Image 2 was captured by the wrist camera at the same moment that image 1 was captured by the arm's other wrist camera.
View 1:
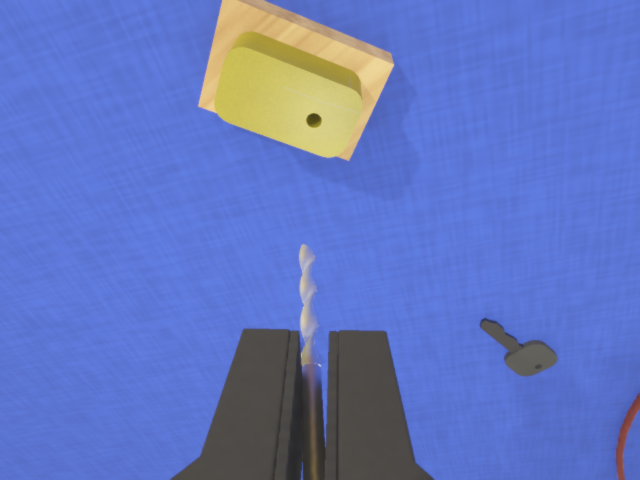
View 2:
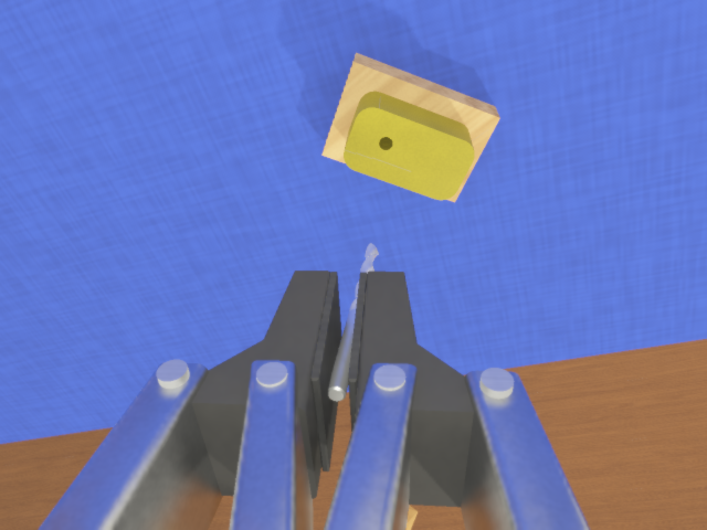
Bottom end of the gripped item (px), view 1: (306, 249)
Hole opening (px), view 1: (313, 120)
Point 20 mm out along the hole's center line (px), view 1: (310, 149)
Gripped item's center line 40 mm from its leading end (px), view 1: (313, 430)
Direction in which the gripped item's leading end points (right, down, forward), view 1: [-0.04, -0.68, 0.73]
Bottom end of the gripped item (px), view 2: (373, 248)
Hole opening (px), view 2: (385, 143)
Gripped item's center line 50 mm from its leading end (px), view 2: (338, 384)
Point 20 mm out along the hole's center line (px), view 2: (384, 167)
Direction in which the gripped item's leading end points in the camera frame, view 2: [0.16, -0.52, 0.84]
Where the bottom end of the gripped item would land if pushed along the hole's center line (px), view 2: (381, 144)
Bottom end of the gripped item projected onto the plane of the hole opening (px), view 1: (318, 119)
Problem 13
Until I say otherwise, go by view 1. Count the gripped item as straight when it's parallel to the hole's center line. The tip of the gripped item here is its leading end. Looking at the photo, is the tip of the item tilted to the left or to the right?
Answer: To the left.
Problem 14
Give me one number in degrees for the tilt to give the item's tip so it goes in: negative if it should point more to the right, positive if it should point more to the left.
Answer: -5°
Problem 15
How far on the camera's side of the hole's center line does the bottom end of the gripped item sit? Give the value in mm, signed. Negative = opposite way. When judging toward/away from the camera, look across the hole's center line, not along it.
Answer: 0.5
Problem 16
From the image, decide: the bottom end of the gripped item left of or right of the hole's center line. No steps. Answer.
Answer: Right
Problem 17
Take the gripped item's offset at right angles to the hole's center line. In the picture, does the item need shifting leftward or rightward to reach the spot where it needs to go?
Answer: It needs shifting leftward.
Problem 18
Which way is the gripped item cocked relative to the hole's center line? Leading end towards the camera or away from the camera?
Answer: Towards
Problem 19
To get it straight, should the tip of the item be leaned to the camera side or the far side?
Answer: Lean it 4° to the far side.
